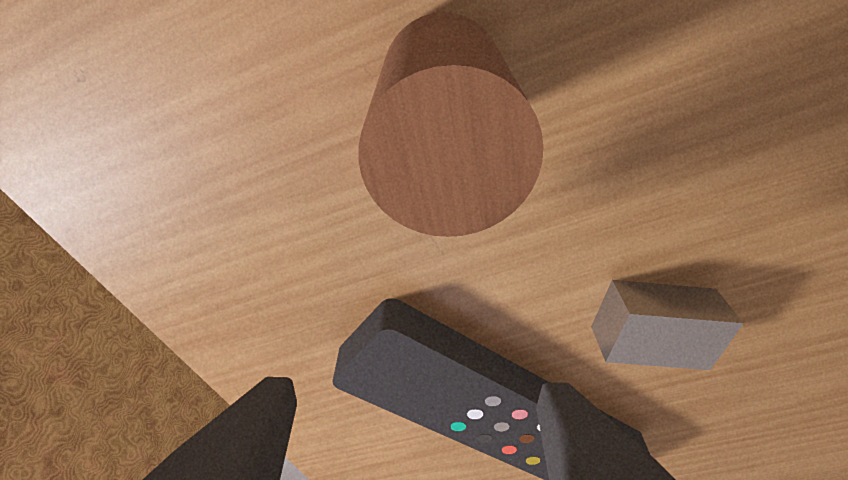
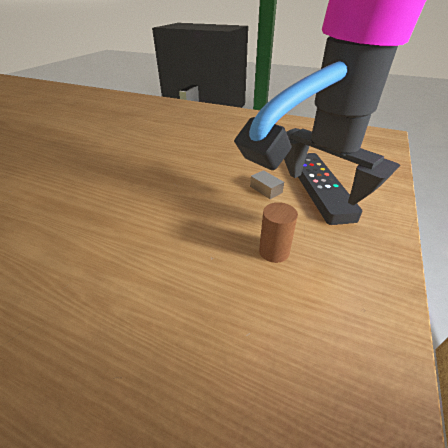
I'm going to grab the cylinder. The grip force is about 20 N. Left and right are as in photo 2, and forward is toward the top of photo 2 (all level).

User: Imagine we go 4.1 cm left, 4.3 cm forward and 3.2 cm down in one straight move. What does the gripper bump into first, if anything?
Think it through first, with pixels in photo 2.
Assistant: Path of the gripper's tip: [322, 187] to [278, 190]
Height above the table: 6.0 cm to 2.8 cm
Nothing is in the way.
Answer: Nothing
